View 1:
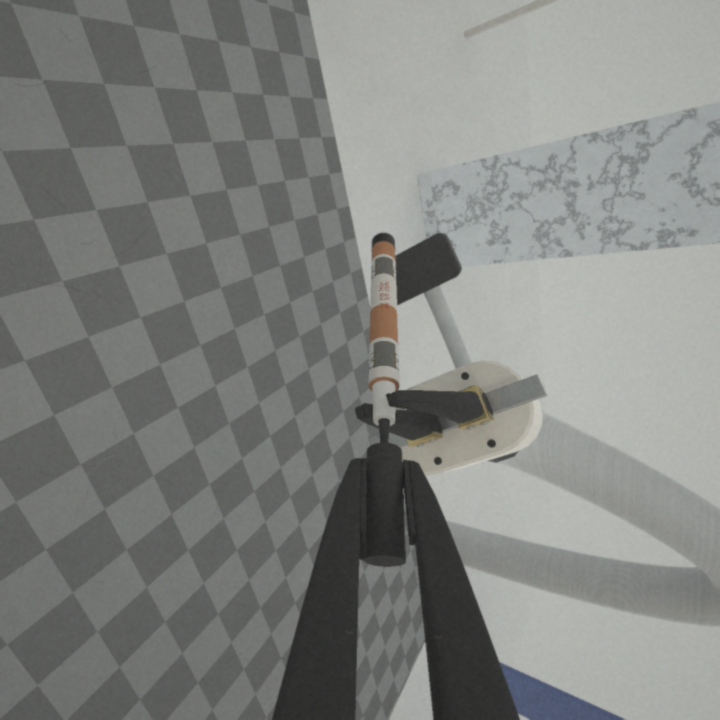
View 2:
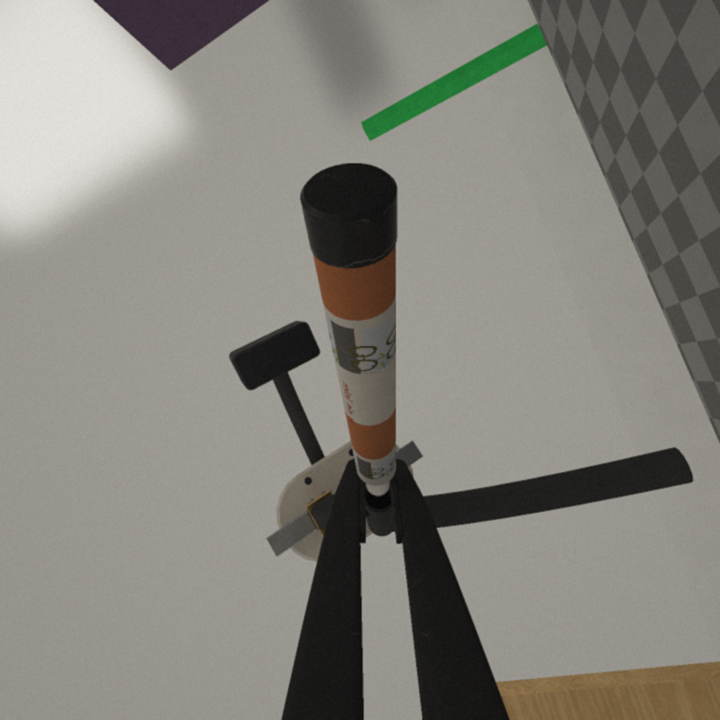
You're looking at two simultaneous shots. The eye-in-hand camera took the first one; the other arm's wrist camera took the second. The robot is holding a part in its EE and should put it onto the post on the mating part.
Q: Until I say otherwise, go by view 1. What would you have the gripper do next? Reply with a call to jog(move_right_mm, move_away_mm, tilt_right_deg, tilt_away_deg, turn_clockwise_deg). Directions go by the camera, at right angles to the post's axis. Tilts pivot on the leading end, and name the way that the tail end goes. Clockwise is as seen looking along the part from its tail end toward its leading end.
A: jog(0.0, 0.0, 0, 0, 0)
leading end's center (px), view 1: (384, 450)
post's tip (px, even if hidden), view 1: (384, 446)
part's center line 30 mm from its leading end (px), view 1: (384, 533)
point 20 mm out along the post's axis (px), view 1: (384, 498)
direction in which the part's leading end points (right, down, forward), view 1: [0.04, -0.77, 0.64]
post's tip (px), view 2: (378, 493)
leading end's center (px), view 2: (379, 494)
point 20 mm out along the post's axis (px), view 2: (380, 508)
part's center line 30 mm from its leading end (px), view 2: (381, 516)
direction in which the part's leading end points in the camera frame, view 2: [-0.08, -0.58, -0.81]
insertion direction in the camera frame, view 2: [-0.08, -0.58, -0.81]
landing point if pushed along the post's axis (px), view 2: (378, 493)
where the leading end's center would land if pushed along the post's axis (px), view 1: (384, 446)

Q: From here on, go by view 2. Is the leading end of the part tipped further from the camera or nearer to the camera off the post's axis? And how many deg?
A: 0°
